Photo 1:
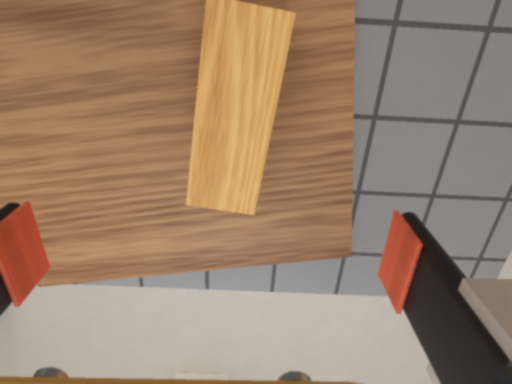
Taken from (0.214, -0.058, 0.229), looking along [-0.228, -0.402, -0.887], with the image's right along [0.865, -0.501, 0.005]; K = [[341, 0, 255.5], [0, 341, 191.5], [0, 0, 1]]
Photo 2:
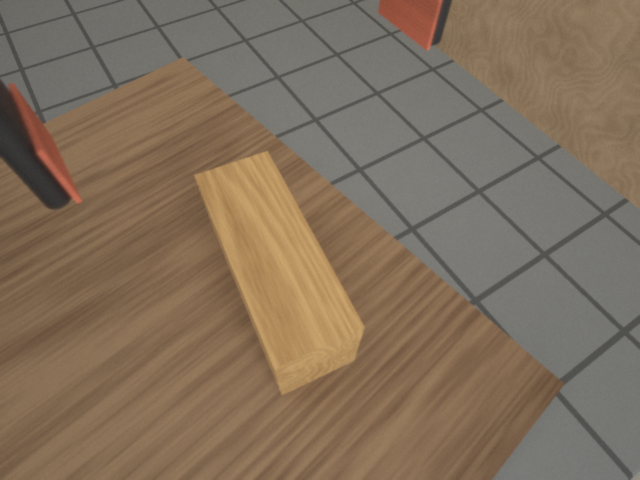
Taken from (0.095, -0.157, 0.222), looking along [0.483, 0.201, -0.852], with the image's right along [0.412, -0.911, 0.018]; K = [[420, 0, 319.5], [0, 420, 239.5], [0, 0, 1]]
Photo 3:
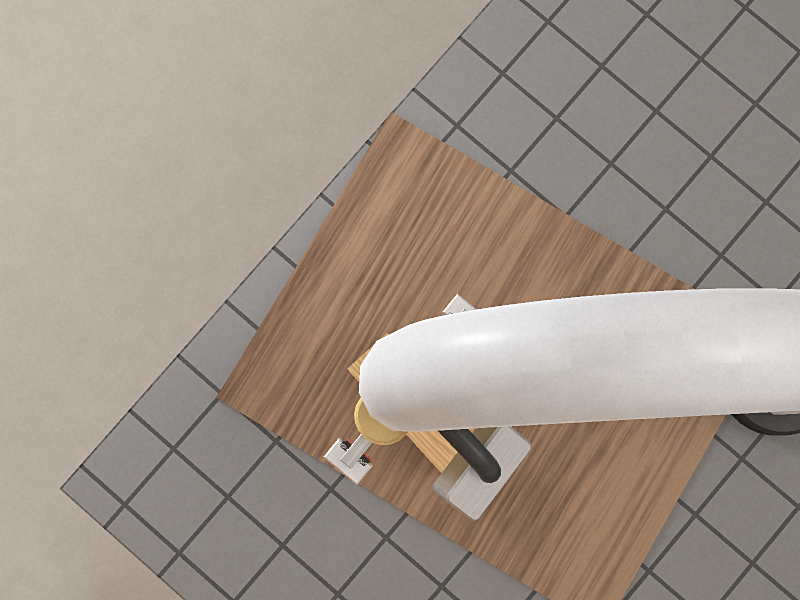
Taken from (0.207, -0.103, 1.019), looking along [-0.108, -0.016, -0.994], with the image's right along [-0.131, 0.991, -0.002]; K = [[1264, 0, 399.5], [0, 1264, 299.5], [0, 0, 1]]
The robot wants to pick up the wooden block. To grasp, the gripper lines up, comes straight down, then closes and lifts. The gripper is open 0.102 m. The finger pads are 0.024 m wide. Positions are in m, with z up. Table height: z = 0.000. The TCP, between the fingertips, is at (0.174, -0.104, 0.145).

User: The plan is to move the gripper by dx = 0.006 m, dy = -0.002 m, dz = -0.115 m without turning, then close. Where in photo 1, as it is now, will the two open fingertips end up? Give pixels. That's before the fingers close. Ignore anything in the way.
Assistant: (159, 122) and (330, 127)

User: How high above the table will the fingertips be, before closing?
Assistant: 0.031 m

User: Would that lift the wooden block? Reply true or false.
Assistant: true

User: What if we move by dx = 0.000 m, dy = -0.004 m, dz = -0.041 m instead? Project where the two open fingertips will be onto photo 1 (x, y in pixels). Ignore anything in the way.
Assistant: (105, 185) and (354, 191)

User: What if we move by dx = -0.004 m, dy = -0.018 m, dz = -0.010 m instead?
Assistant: (88, 263) and (382, 269)
